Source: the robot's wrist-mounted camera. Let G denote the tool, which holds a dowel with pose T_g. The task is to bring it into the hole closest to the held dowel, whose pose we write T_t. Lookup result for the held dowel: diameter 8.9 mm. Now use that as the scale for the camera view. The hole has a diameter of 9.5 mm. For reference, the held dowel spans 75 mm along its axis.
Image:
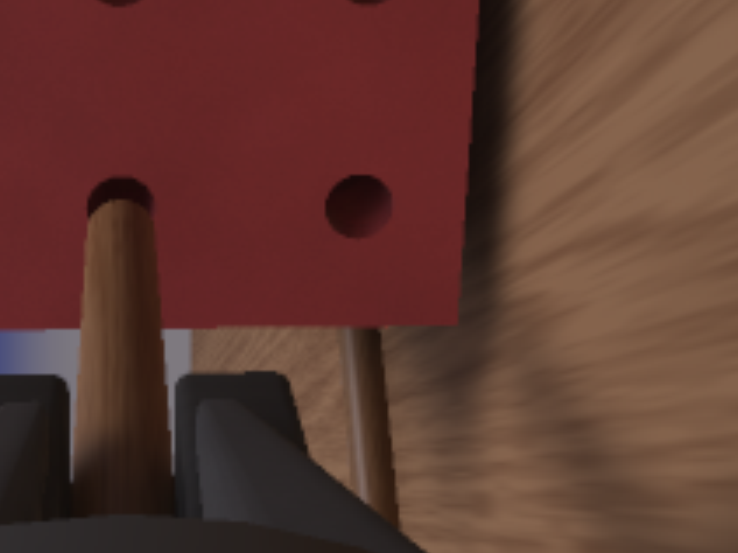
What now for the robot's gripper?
It's lined up and straight, so push it straight in.
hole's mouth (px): [121, 208]
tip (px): [121, 232]
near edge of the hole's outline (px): [120, 175]
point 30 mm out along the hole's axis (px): [121, 297]
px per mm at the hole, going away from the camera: 6.9
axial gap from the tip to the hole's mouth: 9 mm
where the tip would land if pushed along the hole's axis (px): [121, 208]
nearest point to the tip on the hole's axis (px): [121, 232]
